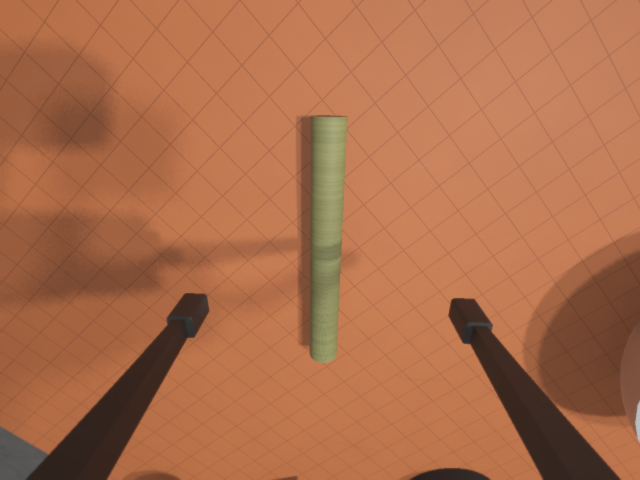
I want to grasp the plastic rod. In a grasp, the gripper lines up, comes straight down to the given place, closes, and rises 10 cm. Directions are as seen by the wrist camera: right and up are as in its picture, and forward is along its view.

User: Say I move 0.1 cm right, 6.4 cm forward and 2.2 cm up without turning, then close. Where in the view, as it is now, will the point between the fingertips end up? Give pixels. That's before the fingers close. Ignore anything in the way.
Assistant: (326, 244)

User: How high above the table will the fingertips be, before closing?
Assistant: 0.7 cm

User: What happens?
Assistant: It's held firmly, and lifts cleanly.

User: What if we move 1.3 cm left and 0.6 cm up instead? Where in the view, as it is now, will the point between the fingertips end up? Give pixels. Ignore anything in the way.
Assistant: (294, 290)

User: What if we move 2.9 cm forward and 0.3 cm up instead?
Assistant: (326, 286)
